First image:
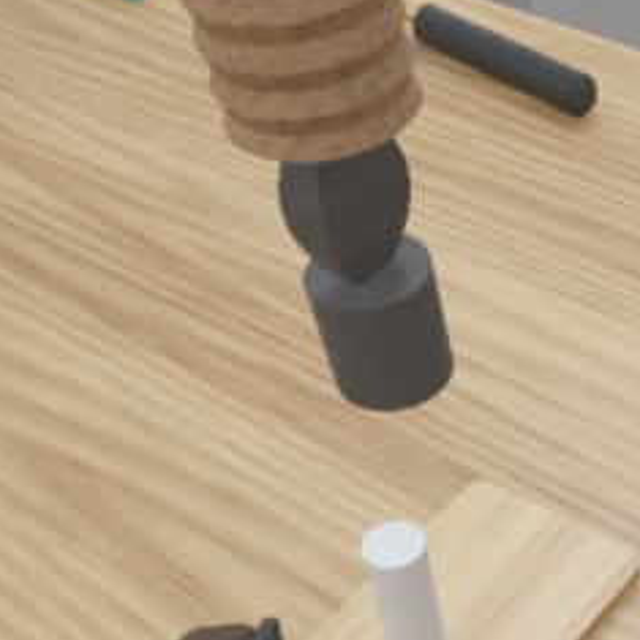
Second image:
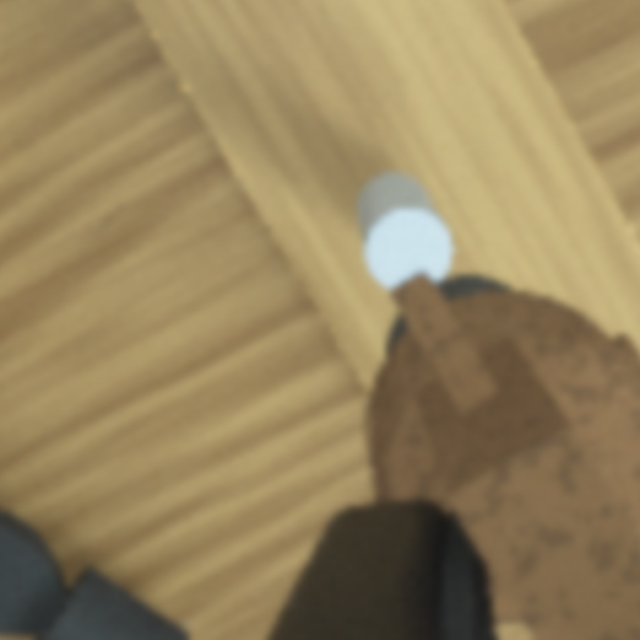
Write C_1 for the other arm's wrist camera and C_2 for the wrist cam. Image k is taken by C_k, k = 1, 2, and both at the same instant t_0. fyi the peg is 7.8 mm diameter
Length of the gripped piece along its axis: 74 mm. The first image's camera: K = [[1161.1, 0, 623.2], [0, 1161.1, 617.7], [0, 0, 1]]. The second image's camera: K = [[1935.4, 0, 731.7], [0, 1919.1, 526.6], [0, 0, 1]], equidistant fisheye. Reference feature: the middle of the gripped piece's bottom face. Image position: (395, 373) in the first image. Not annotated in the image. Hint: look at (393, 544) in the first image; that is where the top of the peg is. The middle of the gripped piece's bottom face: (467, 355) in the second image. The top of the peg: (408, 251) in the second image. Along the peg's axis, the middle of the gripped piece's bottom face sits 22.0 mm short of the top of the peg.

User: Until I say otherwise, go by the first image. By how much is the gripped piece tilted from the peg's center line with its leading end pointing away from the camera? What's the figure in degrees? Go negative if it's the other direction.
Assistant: 1

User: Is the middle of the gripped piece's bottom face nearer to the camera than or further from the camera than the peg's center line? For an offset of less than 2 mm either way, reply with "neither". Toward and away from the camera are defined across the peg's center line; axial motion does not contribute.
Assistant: further

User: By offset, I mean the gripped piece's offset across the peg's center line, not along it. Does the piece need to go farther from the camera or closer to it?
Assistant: Closer to the camera, by 4.4 mm.

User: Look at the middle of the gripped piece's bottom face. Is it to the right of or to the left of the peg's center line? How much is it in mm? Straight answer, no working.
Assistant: right, 4.5 mm
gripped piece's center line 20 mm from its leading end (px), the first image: (352, 213)
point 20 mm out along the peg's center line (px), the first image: (363, 419)
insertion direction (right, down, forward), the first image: [0.01, 0.63, 0.78]
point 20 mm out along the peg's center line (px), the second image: (422, 287)
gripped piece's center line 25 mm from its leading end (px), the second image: (495, 410)
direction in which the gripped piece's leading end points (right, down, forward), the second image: [-0.21, -0.24, 0.95]
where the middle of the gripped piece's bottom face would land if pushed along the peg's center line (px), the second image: (447, 307)
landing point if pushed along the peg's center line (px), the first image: (424, 512)
